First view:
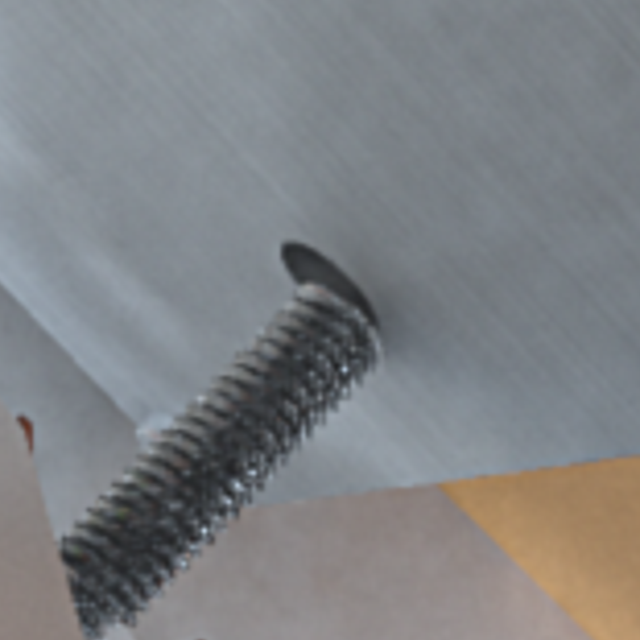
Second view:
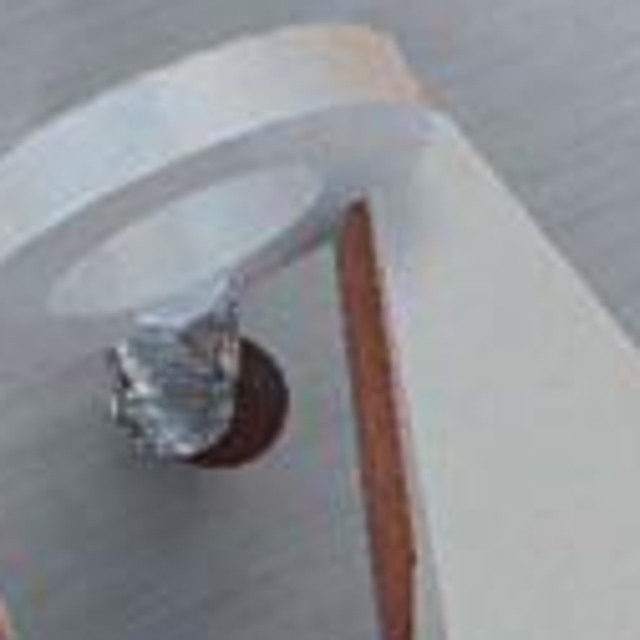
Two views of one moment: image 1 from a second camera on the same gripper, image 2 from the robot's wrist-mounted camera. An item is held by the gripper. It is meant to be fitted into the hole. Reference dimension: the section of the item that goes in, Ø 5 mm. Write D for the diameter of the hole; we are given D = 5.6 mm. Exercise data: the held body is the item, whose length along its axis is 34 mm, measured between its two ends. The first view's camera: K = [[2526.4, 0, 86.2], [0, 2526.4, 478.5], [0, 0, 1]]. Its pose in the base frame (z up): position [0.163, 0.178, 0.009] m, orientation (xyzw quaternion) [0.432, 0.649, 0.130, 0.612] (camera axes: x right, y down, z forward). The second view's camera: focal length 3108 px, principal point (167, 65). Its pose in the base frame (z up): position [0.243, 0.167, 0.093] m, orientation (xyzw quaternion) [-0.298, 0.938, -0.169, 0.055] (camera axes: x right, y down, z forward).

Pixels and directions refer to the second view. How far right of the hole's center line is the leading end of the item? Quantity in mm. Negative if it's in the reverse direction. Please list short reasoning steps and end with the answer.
Leading end at (172, 397), hole at (218, 400)
Gap along the axis ≈ 0.2 mm
Pushed straight in, it lands at (172, 398)
Its miss has a component of 46.0 px left
Scale that way ≈ 25.21 px/mm
Offset = 46.0 / 25.21 = 1.8 mm
Answer: -1.8

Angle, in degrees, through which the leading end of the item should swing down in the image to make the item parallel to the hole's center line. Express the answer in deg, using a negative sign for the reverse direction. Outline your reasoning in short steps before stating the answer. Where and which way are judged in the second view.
Leading end at (172, 397)
30 mm back along its center line: (165, 155)
If it were straight, that would be at (171, 154)
The difference has a component of 1.1 px down in the image
At about 30.72 px/mm, that's 1.1 / 30.72 = 0.0 mm
Its rear end leans asin(0.0 / 30) = 0° that way
Answer: 0
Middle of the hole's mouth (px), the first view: (329, 289)
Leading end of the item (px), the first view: (344, 321)
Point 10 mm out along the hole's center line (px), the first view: (171, 451)
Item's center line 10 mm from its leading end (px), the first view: (190, 483)
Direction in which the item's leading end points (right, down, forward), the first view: [0.68, -0.70, 0.21]
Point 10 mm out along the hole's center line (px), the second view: (222, 333)
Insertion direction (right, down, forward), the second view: [0.00, 0.35, 0.94]
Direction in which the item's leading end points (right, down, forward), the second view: [0.01, 0.35, 0.94]
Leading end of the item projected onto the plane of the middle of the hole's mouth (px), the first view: (347, 318)
